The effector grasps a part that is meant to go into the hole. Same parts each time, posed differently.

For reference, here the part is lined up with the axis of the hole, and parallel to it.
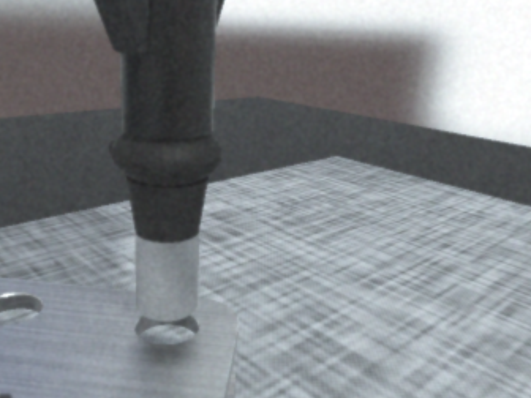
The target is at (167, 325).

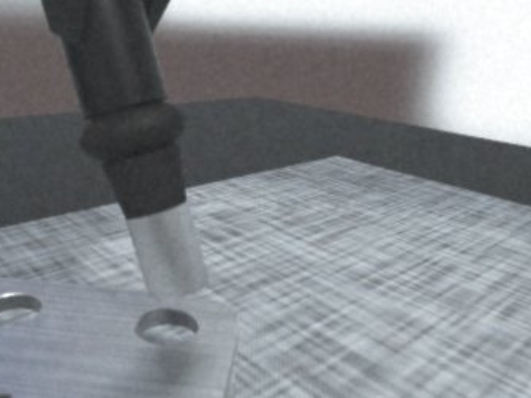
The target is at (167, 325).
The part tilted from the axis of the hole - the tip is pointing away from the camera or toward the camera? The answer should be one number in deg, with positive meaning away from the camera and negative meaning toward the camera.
-11.3

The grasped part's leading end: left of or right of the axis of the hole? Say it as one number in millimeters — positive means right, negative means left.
3.5
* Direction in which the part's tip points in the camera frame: [0.26, 0.95, 0.14]
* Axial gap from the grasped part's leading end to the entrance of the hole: 13.3 mm

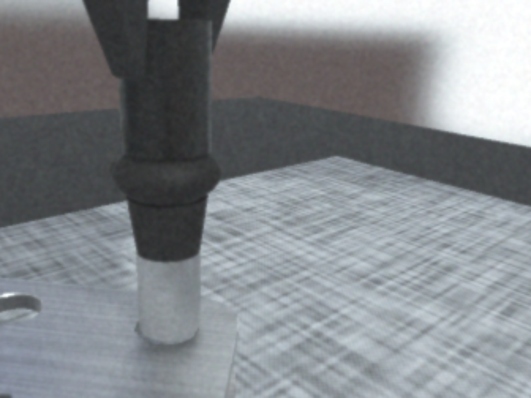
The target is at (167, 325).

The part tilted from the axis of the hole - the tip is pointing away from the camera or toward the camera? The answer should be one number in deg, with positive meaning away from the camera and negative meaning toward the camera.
-2.7

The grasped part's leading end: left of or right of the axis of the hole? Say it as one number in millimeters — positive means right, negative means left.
0.9
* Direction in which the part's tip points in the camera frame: [-0.01, 0.96, 0.27]
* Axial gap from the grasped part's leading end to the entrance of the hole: 1.0 mm

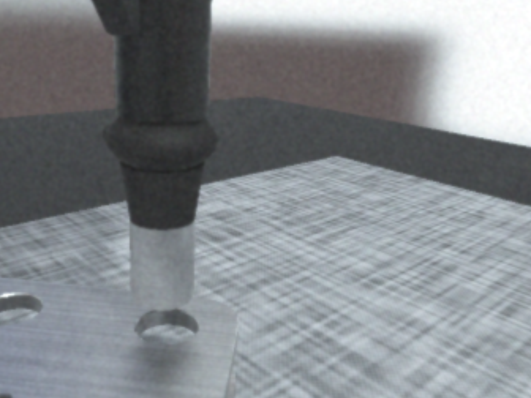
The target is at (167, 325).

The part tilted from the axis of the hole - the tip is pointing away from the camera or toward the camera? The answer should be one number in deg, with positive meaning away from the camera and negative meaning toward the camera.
0.0

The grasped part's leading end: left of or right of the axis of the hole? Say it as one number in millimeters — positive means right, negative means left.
-1.3
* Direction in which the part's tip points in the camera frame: [-0.04, 0.95, 0.31]
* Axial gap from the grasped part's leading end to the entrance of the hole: 10.7 mm

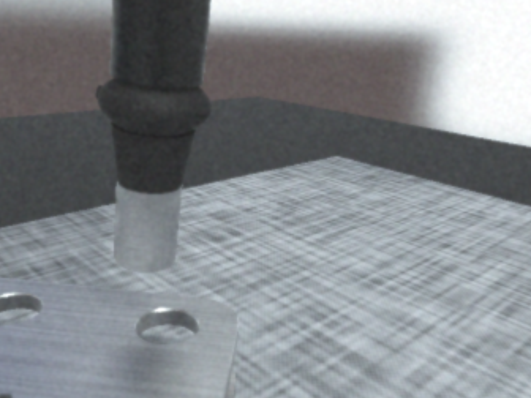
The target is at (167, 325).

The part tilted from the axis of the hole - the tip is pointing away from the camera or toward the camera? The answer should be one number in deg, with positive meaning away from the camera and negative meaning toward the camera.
3.8

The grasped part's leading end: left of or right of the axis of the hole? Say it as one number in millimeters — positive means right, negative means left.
-6.3
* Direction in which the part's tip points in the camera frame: [-0.12, 0.93, 0.36]
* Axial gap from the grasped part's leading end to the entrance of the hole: 19.3 mm

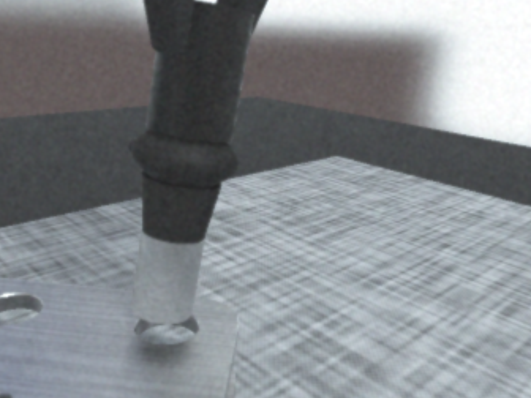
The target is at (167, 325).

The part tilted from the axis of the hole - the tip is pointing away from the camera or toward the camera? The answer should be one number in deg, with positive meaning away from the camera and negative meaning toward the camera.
-4.4

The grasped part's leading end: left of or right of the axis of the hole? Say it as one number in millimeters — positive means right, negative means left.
-1.5
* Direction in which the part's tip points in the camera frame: [-0.17, 0.96, 0.22]
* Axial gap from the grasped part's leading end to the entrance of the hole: 5.6 mm

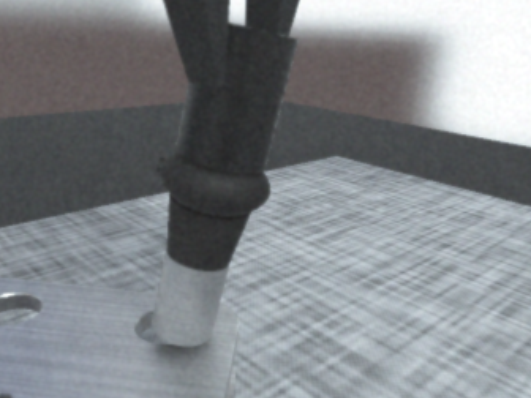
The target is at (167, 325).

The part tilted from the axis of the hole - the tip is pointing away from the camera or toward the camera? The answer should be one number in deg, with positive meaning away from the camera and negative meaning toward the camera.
1.6

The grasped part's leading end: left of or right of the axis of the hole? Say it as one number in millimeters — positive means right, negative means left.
4.2
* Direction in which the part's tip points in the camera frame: [-0.22, 0.92, 0.31]
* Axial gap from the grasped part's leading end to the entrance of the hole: 1.7 mm

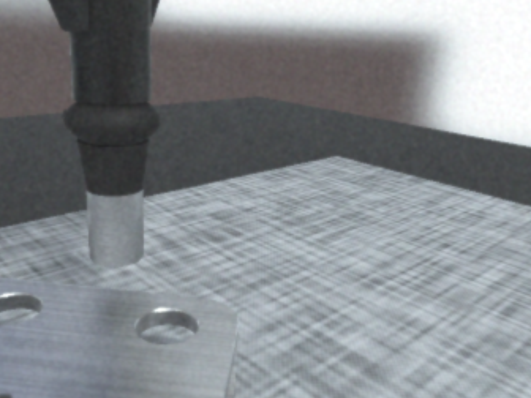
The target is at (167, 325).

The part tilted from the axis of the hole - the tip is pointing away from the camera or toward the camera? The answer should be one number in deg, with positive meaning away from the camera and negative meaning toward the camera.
-1.1

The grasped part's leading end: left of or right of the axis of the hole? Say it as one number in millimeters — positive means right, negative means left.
-14.9
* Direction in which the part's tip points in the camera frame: [-0.04, 0.96, 0.29]
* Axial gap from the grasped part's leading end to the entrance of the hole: 10.1 mm
